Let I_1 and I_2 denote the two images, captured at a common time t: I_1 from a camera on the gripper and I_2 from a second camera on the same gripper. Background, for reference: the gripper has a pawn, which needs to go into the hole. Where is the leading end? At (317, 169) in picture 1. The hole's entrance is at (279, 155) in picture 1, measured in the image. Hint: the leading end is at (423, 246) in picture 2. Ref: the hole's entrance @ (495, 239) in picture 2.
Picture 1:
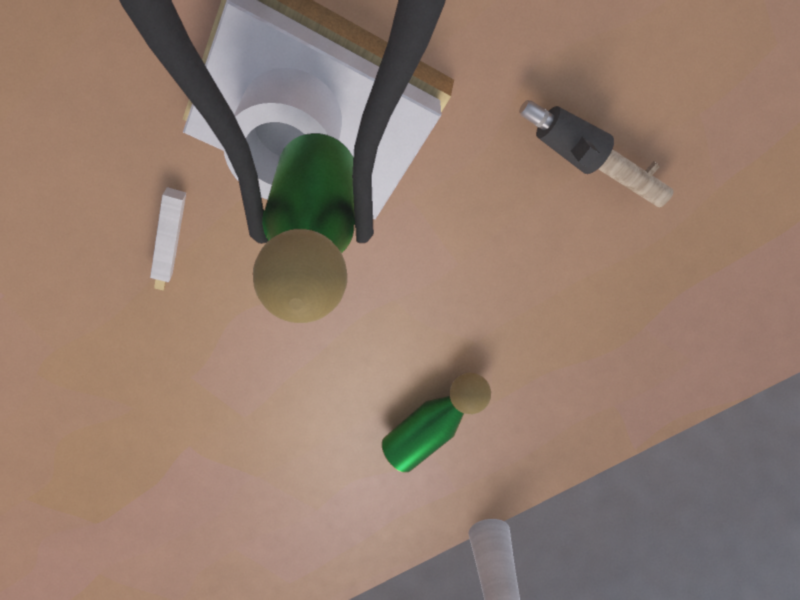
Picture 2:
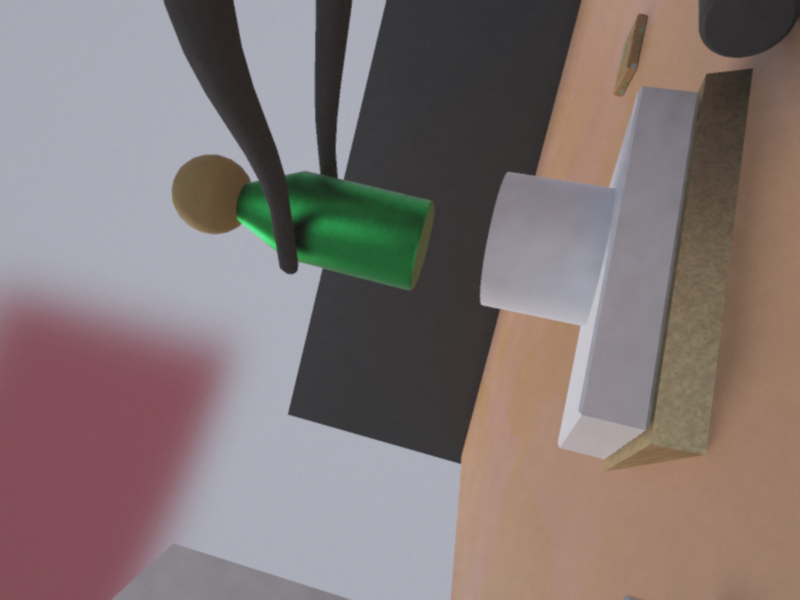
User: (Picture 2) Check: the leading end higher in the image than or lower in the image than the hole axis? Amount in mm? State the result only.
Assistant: Lower, 4.9 mm
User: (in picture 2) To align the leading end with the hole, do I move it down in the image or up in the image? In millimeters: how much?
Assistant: Up, 4.9 mm
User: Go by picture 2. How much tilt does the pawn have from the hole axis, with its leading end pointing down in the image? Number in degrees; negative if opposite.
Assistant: 3
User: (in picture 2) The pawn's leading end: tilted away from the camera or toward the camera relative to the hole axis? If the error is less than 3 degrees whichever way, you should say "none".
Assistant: Away
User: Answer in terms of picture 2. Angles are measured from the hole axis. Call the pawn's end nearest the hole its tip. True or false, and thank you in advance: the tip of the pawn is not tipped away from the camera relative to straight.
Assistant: False
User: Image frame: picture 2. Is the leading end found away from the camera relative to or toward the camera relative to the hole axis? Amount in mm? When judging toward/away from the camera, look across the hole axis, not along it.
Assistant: Toward, 13.3 mm
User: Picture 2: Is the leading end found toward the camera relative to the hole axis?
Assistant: Yes
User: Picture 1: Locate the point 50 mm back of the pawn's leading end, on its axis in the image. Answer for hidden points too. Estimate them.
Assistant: (302, 267)
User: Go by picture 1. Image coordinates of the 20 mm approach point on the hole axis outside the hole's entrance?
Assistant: (268, 191)
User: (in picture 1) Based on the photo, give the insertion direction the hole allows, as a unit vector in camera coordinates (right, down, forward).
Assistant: [0.01, -0.68, 0.74]
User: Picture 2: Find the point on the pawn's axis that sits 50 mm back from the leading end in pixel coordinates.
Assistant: (226, 198)
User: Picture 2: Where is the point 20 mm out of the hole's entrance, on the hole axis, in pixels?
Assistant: (419, 225)
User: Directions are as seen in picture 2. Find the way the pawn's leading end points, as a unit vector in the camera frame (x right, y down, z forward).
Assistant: [0.96, 0.25, -0.12]
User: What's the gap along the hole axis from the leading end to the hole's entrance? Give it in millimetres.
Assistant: 15.0 mm
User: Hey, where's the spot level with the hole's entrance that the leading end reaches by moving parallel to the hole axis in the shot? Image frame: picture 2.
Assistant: (485, 258)
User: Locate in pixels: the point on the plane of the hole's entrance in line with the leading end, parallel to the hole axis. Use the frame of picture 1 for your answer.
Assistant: (323, 143)
